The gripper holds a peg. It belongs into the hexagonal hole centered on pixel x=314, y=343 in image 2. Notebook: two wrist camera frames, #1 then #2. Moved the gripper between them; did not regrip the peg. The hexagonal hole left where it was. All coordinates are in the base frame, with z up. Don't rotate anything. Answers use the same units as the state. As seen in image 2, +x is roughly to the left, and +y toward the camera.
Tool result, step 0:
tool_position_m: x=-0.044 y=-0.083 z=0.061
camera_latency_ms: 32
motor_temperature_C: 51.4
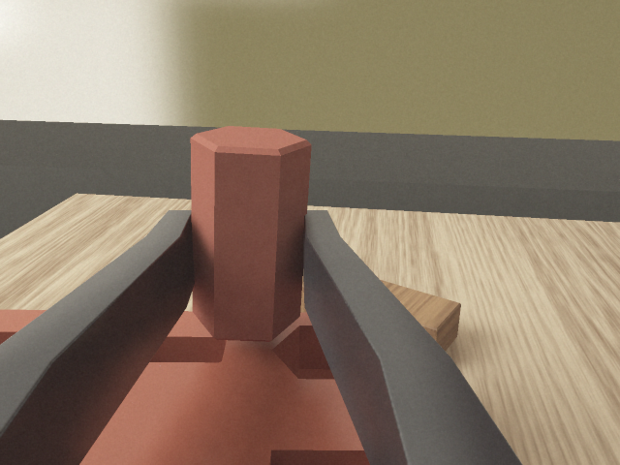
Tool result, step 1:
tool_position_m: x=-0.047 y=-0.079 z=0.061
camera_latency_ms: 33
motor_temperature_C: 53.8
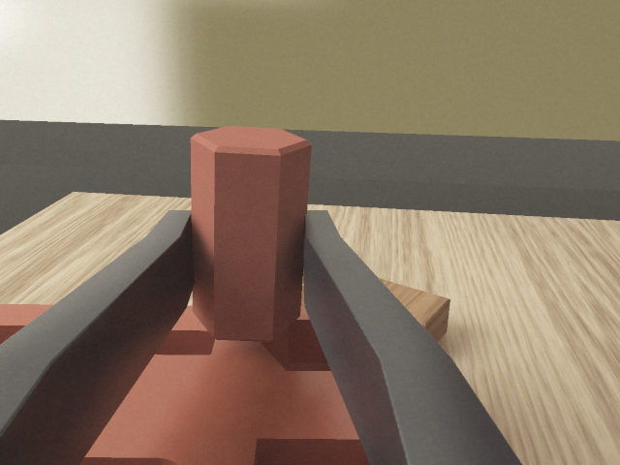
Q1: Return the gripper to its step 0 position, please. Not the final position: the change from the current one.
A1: x=0.003 y=-0.004 z=0.000
